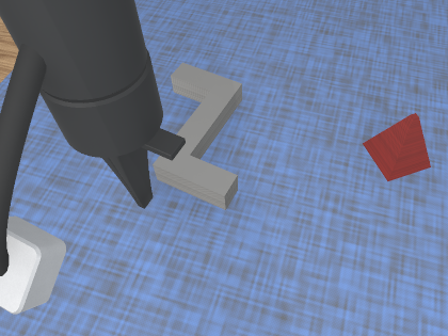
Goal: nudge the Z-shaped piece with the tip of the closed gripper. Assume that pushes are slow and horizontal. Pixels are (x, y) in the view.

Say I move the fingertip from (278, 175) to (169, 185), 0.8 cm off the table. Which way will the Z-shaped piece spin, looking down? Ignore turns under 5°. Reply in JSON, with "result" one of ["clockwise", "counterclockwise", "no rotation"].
{"result": "clockwise"}
